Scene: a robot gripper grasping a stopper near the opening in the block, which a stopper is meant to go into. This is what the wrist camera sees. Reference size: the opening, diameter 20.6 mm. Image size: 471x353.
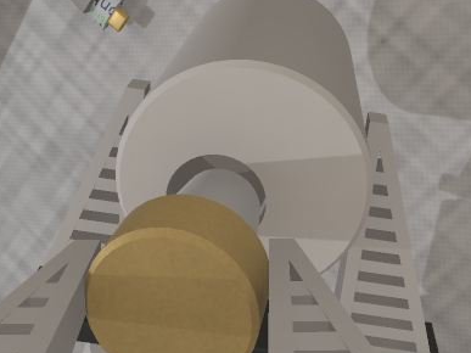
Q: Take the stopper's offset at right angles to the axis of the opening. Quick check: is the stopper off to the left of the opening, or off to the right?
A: It's off to the right.
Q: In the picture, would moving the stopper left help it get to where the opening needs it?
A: Yes
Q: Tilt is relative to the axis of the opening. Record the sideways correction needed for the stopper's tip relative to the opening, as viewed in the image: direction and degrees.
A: Left, 6°
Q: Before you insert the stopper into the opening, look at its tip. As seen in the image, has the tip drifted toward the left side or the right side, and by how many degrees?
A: The right side, 6 degrees
